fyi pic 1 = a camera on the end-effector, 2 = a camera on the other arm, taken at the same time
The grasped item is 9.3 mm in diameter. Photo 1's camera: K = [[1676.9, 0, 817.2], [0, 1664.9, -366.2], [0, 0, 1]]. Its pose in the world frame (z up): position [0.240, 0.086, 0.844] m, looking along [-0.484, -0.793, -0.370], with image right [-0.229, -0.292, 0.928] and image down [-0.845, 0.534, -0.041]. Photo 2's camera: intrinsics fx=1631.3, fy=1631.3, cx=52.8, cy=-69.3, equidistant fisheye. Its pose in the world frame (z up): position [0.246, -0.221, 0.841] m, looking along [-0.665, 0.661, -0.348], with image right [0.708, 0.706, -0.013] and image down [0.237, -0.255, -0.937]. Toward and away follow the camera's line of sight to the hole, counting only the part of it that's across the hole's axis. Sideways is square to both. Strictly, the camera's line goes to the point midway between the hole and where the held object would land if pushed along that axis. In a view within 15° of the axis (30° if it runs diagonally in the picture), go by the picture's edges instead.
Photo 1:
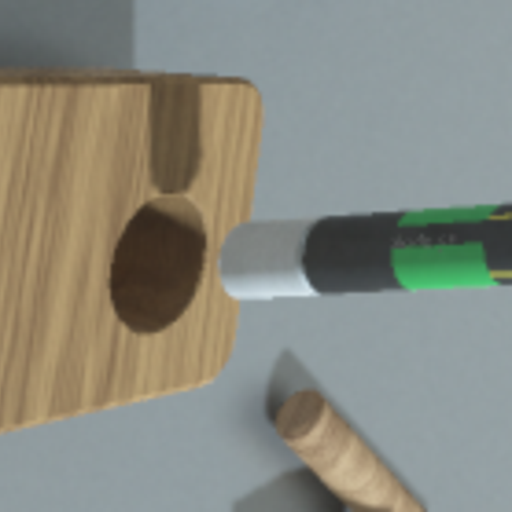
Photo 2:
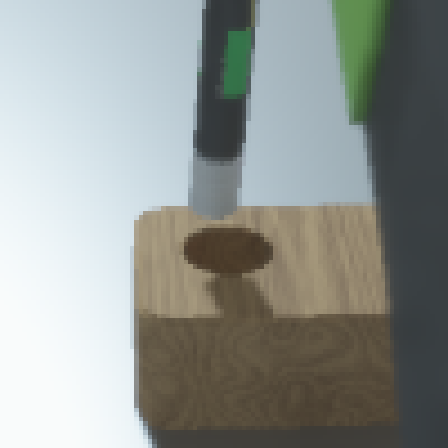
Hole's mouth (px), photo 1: [161, 261]
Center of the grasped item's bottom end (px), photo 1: [238, 260]
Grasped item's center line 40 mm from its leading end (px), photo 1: [501, 244]
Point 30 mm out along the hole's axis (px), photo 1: [353, 285]
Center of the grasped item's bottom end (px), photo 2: [213, 207]
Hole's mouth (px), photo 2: [228, 249]
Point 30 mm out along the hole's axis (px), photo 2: [233, 105]
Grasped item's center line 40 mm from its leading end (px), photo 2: [229, 20]
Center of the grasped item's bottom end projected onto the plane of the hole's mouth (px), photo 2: [211, 252]
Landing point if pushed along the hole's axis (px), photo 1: [179, 253]
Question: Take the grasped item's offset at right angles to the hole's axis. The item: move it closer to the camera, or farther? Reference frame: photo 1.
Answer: Closer
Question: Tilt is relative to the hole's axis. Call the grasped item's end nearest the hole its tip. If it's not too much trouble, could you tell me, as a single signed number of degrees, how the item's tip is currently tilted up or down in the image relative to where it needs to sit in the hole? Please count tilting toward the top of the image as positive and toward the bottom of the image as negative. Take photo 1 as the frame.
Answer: -8°
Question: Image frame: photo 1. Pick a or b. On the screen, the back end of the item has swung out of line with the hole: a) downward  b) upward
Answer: b
